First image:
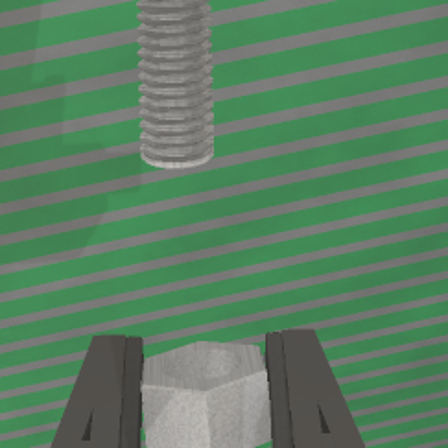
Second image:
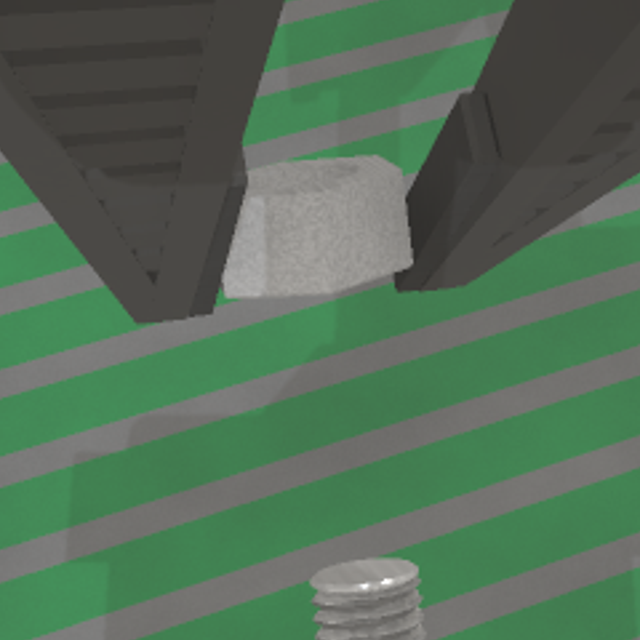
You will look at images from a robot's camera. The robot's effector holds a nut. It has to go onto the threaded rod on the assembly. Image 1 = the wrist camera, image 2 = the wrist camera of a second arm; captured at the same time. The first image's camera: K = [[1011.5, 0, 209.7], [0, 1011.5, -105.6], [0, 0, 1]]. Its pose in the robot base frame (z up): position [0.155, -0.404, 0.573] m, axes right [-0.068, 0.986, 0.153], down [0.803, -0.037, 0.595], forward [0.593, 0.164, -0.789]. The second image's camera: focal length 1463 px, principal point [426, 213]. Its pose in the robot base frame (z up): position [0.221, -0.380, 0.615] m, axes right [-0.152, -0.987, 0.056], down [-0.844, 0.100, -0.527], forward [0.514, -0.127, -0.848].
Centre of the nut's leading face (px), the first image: [202, 364]
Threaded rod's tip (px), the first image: [177, 155]
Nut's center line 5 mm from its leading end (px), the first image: [206, 403]
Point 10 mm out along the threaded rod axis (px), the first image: [179, 228]
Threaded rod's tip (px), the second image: [364, 571]
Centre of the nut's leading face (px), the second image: [311, 272]
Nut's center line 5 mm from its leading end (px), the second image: [303, 216]
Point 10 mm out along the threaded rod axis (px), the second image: [352, 459]
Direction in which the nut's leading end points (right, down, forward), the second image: [0.12, 0.97, 0.20]
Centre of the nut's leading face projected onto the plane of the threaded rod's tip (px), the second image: [343, 584]
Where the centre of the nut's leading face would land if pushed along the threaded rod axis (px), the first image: [197, 164]

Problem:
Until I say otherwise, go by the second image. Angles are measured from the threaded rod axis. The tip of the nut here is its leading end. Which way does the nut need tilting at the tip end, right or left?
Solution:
Left

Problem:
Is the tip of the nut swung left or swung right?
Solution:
It's swung right.

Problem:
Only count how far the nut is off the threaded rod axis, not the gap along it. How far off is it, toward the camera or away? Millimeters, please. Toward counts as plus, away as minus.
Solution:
+3.8 mm

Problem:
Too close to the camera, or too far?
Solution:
Too close.

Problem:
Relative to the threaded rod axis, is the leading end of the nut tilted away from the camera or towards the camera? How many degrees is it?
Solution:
Away, 12°

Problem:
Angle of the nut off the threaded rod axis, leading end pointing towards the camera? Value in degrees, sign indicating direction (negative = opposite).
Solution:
-12

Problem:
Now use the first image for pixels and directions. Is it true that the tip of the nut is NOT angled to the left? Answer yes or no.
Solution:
no

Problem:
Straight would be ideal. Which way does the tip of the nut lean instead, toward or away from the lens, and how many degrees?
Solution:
Away from the lens, 11°
